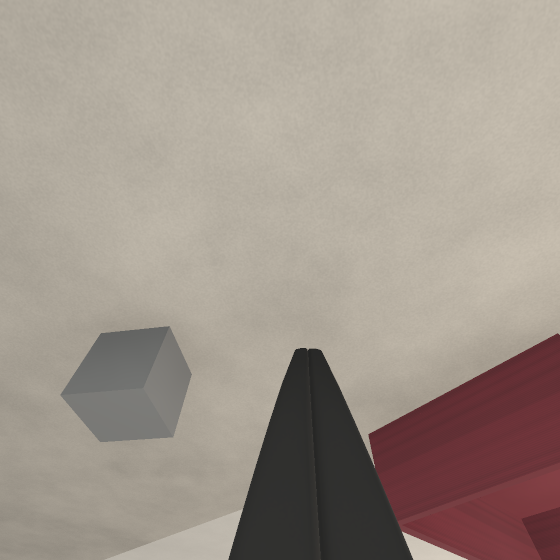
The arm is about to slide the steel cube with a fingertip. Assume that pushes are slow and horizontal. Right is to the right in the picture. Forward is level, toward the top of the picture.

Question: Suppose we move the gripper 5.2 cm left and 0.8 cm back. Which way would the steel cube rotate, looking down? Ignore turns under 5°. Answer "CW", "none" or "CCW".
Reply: none

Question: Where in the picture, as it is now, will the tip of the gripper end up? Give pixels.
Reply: (167, 368)

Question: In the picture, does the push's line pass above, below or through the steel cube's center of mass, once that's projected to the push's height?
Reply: Through it
